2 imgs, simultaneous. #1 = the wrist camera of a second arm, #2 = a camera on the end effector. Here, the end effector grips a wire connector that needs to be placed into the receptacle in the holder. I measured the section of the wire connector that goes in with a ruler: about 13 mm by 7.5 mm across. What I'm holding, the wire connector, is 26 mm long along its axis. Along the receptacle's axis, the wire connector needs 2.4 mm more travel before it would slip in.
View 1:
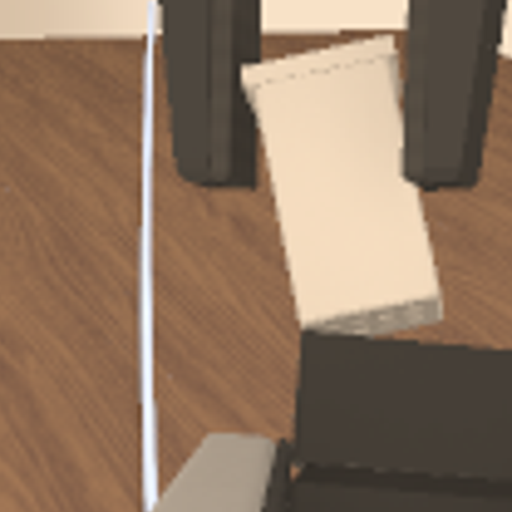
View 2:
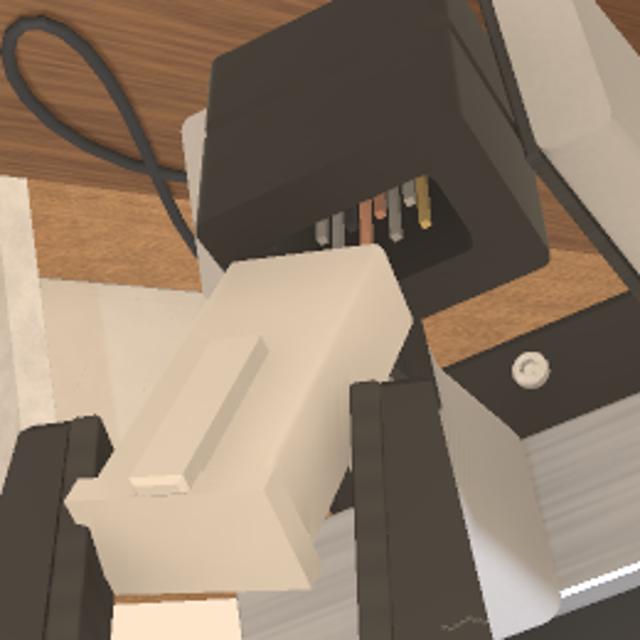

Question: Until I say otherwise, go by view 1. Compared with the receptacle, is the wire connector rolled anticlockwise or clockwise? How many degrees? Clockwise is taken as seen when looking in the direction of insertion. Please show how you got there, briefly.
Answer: Across its tip, its midline runs from (305, 338) to (442, 308)
Matched to the receptacle, that would run from (305, 335) to (442, 311)
So it's rolled about 7° clockwise
Answer: 7 deg clockwise

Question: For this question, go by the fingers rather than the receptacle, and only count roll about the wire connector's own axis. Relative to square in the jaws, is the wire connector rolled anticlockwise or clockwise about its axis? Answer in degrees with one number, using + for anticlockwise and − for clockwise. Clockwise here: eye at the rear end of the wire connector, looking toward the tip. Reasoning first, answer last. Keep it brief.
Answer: Across its tip, its midline runs from (305, 338) to (442, 308)
Square in the fingers, that would run from (309, 342) to (440, 304)
So it's rolled about 12° anticlockwise
Answer: +12

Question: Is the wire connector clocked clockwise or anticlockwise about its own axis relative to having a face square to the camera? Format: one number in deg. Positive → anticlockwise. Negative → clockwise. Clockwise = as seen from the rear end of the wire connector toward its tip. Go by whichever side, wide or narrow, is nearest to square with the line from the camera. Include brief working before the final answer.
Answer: Across its tip, its midline runs from (305, 338) to (442, 308)
Square to the camera, that would run from (305, 337) to (443, 309)
So it's rolled about 2° clockwise
Answer: -2

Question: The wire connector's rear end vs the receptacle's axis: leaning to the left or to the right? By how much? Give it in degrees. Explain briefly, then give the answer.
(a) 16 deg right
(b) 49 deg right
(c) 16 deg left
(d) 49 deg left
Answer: Tip at (374, 323)
20 mm back along its center line: (333, 127)
If it were straight, that would be at (392, 108)
The difference has a component of 59.2 px to the left
At about 10.66 px/mm, that's 59.2 / 10.66 = 5.6 mm
Its rear end leans asin(5.6 / 20) = 16° that way, so its tip points to the right
Answer: c

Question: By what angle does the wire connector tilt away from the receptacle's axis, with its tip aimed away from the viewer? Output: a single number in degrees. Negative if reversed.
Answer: -11

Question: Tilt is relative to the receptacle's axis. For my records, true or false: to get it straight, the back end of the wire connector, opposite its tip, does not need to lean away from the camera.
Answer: True
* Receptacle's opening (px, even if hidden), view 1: (422, 354)
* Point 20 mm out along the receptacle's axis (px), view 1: (440, 140)
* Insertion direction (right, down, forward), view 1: [-0.08, 1.00, -0.01]
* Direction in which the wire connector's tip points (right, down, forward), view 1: [0.21, 0.96, -0.17]
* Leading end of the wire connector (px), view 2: (321, 291)
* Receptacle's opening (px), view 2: (374, 245)
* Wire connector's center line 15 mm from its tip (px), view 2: (248, 427)
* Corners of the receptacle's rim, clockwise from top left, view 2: (269, 244), (429, 172), (479, 246), (322, 314)
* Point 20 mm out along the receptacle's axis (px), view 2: (384, 444)
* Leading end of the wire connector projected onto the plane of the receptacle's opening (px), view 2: (321, 270)
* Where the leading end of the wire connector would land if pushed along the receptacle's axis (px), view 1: (372, 349)
